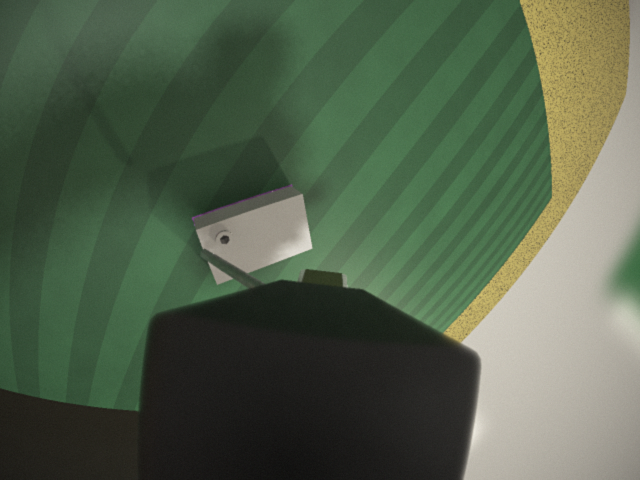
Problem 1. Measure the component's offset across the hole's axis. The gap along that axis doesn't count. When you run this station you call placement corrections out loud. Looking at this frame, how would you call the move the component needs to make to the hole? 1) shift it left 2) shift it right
2
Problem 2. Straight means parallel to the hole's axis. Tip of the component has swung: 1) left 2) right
1
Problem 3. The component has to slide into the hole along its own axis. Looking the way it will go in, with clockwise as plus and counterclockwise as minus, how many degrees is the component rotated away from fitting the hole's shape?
+20°
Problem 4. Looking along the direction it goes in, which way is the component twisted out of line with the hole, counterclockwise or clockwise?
It's twisted 20° clockwise out of line.
